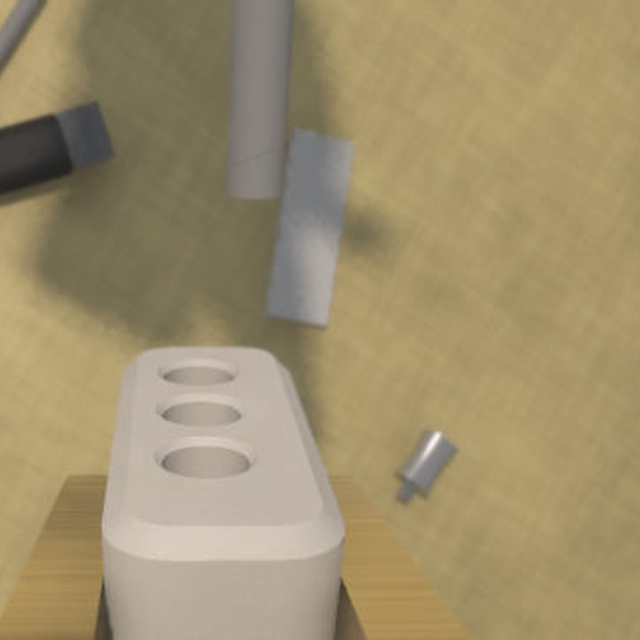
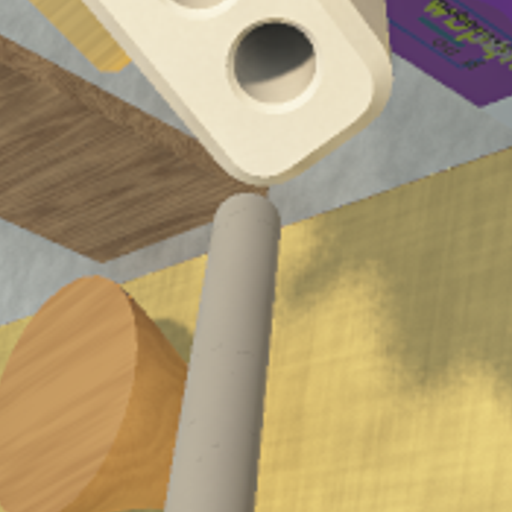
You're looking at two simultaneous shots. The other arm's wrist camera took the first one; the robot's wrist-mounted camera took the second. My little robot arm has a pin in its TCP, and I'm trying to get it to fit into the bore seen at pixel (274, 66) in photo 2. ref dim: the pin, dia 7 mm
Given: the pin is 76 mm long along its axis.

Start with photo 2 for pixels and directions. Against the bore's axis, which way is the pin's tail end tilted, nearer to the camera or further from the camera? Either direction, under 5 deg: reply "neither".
neither
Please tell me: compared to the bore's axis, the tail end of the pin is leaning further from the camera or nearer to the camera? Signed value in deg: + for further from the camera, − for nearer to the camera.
-1
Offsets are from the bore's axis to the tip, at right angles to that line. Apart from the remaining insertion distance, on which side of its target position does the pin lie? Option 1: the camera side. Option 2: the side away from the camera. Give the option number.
2
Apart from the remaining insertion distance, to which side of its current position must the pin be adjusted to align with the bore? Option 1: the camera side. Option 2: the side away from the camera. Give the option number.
1
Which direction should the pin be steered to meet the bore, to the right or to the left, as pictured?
It should be steered to the right.
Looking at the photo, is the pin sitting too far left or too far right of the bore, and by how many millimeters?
Too far left, 1.9 mm
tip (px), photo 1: (254, 193)
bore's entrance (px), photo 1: (198, 371)
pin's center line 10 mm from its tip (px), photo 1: (258, 104)
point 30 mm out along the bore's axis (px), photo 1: (201, 119)
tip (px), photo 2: (247, 224)
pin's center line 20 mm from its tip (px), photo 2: (234, 320)
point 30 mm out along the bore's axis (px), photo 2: (268, 190)
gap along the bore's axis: 21.3 mm
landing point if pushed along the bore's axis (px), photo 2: (253, 137)
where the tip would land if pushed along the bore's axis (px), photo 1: (247, 359)
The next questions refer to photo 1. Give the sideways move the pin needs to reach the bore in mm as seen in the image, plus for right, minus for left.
-6.5 mm
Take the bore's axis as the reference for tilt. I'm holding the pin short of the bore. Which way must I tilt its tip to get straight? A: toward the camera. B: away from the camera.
A
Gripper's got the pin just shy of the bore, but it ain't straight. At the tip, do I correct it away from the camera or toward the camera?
Toward
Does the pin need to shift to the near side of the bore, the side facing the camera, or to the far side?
near
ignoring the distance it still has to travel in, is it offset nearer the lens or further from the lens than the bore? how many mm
further from the lens, 5.4 mm
